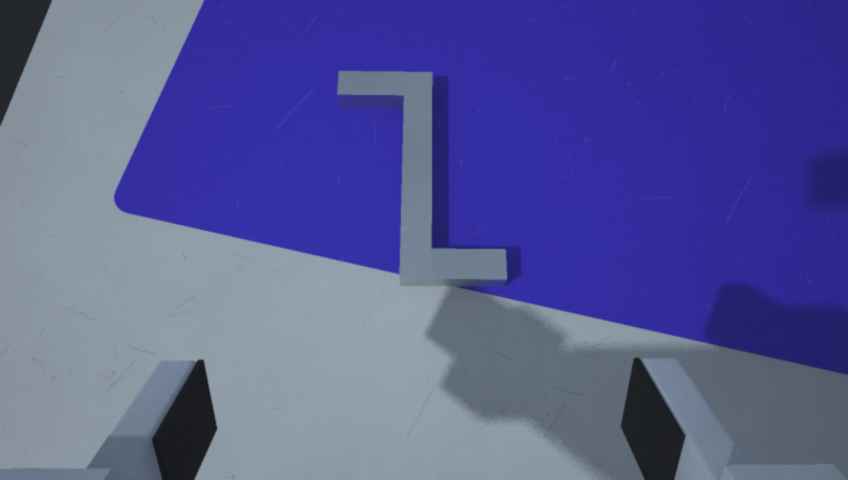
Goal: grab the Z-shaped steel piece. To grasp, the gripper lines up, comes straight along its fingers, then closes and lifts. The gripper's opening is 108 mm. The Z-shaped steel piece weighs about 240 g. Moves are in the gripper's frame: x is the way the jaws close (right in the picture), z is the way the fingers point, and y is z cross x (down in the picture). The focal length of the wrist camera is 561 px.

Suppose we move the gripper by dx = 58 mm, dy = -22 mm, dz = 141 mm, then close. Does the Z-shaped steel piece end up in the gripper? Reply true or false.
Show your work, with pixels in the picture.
Open fingertips: (426, 157) and (654, 157)
Their height above the table: 17 mm
Way in: a finger hits the Z-shaped steel piece at (424, 182).
Answer: false

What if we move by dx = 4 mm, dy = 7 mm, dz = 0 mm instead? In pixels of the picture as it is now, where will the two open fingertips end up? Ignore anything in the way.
(229, 415) and (636, 412)

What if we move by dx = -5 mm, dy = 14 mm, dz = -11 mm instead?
(184, 469) and (611, 466)

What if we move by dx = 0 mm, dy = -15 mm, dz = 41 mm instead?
(247, 268) and (590, 267)

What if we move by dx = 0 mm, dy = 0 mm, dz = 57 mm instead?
(265, 286) and (572, 285)
